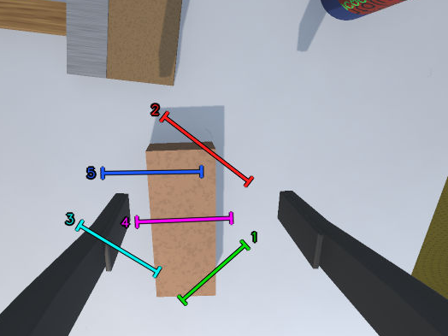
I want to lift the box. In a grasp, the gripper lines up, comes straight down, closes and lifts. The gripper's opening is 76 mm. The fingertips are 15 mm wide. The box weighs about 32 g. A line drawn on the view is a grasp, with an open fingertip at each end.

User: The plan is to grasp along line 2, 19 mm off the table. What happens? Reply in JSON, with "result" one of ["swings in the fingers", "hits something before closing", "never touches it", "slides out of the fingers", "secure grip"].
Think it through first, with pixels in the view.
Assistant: Open fingertips: [164, 116] and [248, 181]
Way in: clear.
The fingers overlap it by 3 mm from their tips.
They meet a corner or a slope.
That's too steep for friction to hold.
Answer: {"result": "slides out of the fingers"}
